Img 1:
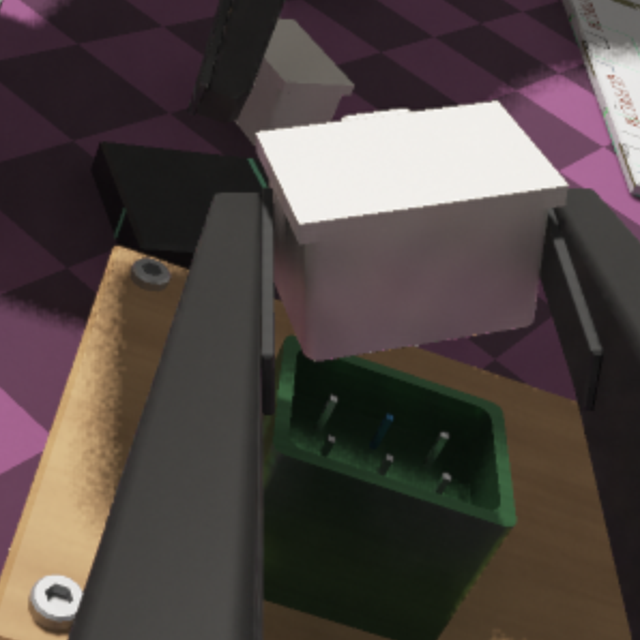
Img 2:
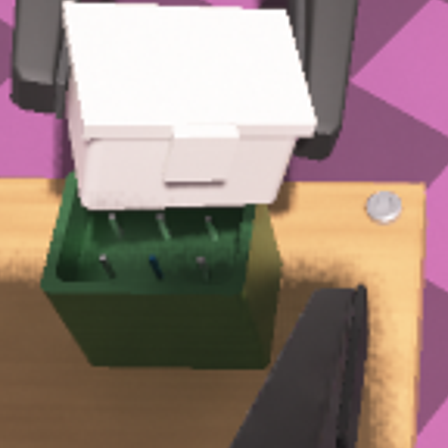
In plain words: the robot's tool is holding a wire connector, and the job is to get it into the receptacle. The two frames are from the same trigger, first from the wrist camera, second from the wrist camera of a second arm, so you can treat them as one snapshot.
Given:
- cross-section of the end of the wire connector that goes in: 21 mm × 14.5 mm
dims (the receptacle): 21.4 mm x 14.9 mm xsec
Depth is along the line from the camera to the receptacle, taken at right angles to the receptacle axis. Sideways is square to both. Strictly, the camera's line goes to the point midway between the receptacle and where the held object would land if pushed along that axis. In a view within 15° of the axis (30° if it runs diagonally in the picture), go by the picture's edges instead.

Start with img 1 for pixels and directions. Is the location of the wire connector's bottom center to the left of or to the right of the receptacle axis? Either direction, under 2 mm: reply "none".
Left
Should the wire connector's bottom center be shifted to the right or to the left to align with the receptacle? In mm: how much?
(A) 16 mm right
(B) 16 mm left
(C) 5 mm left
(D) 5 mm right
D
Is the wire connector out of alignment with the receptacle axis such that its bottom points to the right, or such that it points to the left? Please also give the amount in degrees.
19° right
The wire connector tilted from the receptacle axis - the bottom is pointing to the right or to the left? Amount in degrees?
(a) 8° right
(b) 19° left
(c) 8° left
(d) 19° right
d
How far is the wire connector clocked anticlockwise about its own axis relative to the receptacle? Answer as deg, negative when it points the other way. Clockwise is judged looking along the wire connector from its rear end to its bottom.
18
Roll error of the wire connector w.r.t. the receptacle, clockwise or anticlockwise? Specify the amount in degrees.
18° anticlockwise
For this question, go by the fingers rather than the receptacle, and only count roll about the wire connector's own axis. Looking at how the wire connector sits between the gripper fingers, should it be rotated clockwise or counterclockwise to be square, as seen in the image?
Clockwise
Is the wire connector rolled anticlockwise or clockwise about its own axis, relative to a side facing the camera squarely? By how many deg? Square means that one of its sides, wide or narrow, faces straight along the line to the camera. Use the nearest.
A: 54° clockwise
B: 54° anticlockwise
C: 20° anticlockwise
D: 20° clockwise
C
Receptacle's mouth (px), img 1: (395, 426)
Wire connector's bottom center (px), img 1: (398, 297)
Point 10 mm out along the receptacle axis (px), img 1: (437, 351)
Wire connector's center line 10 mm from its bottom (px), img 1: (403, 204)
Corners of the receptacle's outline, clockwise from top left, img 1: (297, 345), (490, 410), (502, 514), (287, 444)
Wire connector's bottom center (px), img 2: (172, 153)
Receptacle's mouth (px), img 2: (152, 230)
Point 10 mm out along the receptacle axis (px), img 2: (130, 180)
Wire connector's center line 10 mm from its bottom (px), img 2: (185, 94)
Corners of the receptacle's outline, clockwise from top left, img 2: (77, 179), (248, 182), (232, 284), (52, 281)
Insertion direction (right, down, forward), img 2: [0.01, 0.50, 0.87]
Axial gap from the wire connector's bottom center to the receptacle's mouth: 15 mm
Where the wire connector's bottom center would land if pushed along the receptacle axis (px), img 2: (201, 229)
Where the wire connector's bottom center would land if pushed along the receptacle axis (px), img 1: (339, 410)
